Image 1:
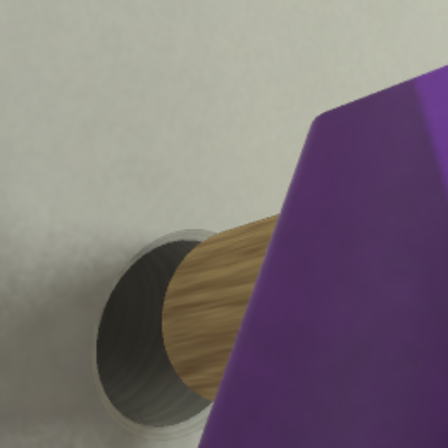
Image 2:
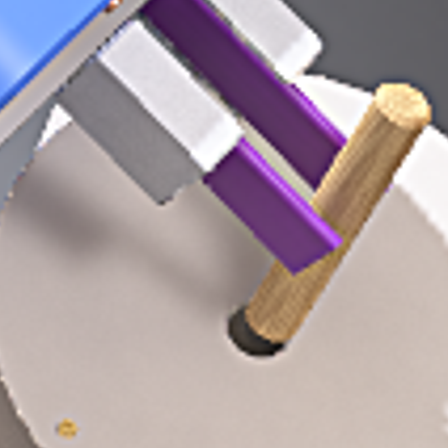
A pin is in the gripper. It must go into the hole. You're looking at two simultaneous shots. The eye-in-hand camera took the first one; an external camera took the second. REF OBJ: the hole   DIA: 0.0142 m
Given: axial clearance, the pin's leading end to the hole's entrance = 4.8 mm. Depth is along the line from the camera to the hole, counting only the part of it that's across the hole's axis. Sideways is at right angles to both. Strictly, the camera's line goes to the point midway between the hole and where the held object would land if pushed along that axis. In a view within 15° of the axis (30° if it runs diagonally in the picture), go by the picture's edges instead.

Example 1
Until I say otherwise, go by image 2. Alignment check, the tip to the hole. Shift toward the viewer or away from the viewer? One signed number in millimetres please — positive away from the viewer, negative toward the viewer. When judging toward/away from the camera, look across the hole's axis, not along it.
0
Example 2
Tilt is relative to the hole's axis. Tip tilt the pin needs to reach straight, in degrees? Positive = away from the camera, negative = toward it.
+13°
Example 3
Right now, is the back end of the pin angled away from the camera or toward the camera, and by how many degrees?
Away from the camera, 13 degrees
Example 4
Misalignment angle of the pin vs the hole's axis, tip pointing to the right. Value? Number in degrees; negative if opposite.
-4
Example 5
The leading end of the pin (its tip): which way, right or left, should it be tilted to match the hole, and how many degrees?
Right, 4°
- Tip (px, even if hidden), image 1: (233, 315)
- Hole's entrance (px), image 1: (184, 331)
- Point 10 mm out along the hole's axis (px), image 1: (265, 341)
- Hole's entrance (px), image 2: (258, 329)
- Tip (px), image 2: (269, 323)
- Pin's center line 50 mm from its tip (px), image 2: (355, 184)
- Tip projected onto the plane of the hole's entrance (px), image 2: (264, 333)
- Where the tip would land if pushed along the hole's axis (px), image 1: (196, 311)
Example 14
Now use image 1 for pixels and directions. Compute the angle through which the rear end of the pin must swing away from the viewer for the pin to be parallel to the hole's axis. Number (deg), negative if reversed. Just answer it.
12
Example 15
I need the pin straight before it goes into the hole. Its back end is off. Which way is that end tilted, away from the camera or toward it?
Toward the camera.
